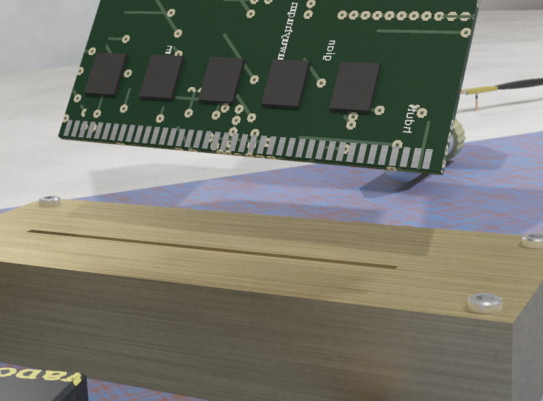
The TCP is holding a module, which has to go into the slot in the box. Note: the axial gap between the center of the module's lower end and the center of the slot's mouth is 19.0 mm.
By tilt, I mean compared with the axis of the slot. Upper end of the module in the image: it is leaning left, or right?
right

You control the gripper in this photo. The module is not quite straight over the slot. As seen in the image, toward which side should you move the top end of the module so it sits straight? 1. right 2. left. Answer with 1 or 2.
2

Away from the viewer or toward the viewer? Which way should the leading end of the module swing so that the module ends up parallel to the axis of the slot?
Away

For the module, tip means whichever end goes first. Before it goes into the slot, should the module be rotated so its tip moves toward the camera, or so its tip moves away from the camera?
It should be rotated so its tip moves away from the camera.

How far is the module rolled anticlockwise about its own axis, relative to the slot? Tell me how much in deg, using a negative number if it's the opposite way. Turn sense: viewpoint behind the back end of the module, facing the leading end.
-2

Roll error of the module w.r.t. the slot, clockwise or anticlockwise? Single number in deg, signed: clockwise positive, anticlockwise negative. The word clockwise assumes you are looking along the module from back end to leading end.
2

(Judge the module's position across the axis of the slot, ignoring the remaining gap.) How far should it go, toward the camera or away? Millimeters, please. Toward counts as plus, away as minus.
-3.7 mm

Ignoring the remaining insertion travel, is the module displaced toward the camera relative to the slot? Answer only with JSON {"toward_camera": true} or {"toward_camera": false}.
{"toward_camera": true}

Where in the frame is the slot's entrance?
(194, 247)

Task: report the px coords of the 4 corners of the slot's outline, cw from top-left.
(31, 232), (37, 230), (389, 265), (386, 268)

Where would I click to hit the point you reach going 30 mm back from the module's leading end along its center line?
(267, 13)

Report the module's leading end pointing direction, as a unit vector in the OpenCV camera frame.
[-0.25, 0.94, -0.23]

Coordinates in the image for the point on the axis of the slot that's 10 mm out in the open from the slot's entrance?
(191, 198)

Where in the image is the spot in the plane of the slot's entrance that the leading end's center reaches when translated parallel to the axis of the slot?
(234, 250)
